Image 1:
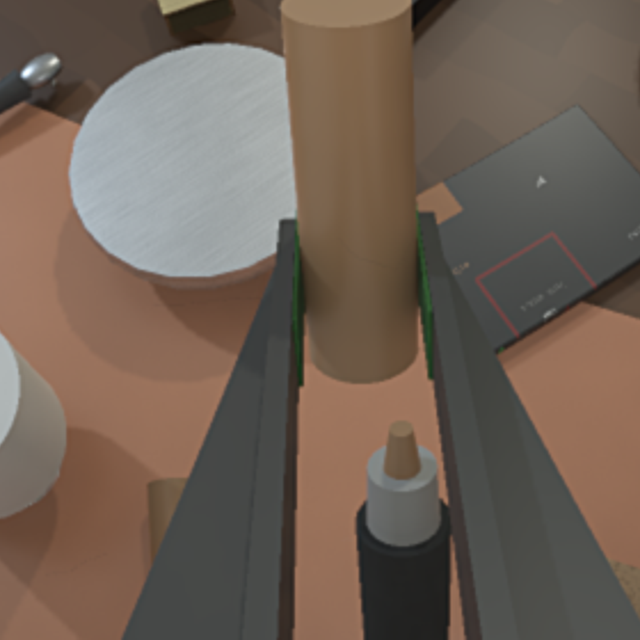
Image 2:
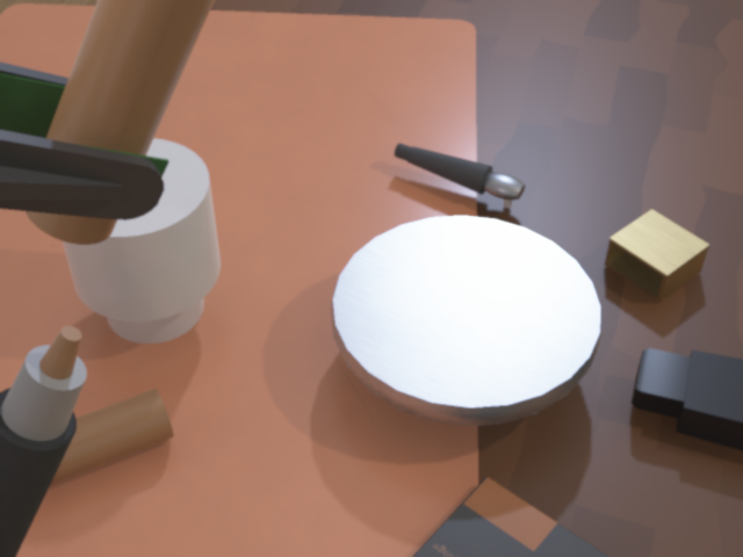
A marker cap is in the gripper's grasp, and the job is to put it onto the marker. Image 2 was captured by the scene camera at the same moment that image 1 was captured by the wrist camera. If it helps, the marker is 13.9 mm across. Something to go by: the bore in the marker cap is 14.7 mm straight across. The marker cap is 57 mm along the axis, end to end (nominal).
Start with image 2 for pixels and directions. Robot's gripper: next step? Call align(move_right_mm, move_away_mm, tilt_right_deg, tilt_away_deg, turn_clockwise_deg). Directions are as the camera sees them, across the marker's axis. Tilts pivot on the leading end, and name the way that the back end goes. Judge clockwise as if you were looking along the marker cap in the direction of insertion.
align(9.0, -1.8, 0, 0, 0)
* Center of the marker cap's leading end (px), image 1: (364, 349)
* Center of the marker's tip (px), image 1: (401, 428)
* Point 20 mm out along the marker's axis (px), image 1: (398, 342)
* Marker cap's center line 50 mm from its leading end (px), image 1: (348, 54)
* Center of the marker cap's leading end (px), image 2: (68, 215)
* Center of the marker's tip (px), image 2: (71, 333)
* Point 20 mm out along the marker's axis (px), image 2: (104, 259)
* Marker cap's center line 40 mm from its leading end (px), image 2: (143, 32)
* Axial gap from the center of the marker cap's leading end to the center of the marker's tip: 25 mm
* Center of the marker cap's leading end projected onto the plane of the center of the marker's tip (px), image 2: (29, 310)
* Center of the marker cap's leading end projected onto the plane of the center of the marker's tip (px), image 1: (370, 459)
